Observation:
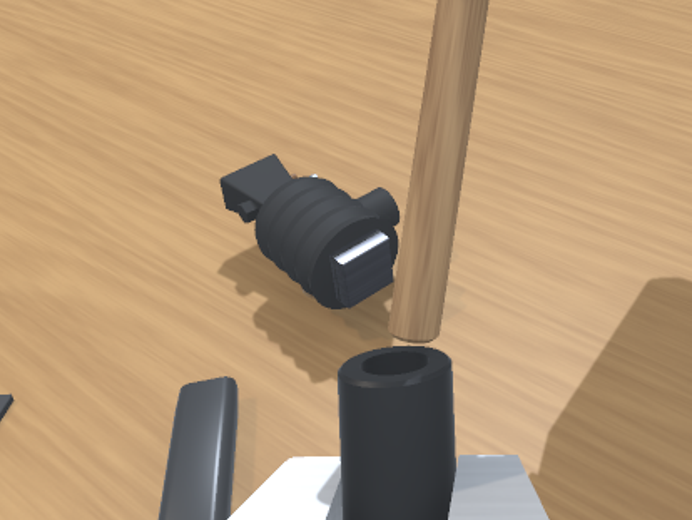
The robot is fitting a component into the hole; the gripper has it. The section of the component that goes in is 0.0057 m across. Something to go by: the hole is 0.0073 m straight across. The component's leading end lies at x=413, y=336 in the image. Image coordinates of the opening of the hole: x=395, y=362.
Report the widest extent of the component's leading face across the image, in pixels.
42 px

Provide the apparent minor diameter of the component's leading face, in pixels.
13 px

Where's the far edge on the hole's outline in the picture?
x=395, y=351

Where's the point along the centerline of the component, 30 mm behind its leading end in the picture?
x=453, y=65

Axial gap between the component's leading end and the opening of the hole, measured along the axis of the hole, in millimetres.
1.8 mm

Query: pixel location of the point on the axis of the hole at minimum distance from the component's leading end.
x=394, y=345

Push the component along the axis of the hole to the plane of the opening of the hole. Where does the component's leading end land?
x=413, y=352

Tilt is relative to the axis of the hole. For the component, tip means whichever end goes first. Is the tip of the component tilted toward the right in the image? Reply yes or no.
no

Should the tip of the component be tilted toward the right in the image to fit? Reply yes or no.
yes

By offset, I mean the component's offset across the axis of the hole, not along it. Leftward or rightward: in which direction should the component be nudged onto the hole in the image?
Leftward

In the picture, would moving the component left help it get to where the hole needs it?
Yes

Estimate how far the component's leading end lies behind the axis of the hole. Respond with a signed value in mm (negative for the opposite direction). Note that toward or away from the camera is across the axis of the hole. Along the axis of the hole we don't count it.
2.7

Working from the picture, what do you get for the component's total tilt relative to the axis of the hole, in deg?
11°
